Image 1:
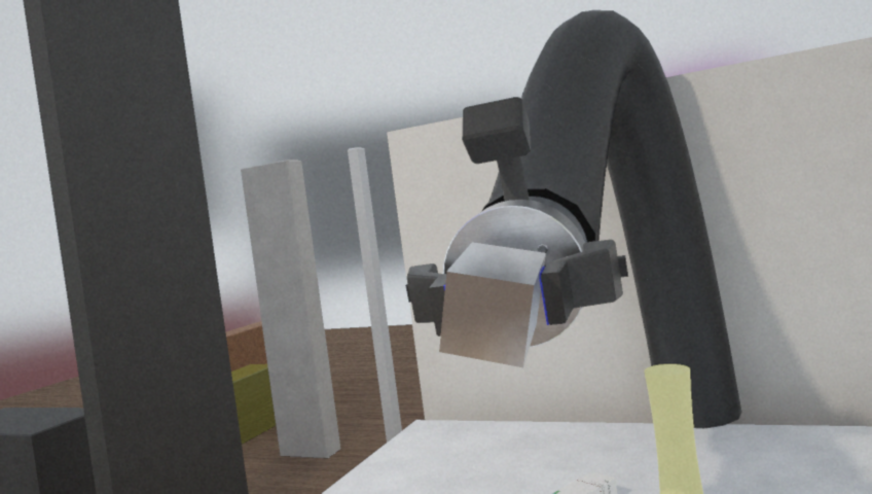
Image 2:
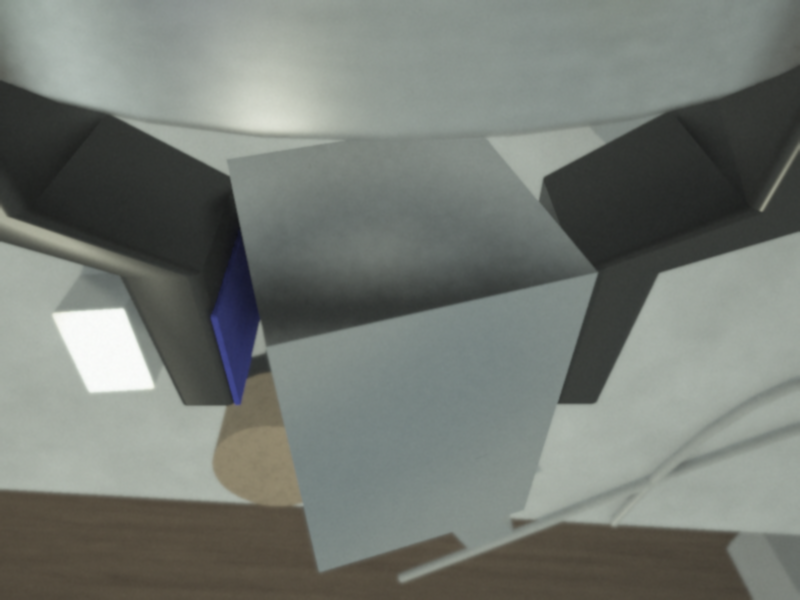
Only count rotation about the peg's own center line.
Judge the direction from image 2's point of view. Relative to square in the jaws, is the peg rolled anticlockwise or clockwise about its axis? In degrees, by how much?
anticlockwise, 16.7 degrees

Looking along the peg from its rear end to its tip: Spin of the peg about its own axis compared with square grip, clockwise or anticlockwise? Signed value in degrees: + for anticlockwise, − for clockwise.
16.7

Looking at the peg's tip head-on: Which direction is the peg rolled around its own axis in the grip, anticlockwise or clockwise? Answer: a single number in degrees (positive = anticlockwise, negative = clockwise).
-16.7
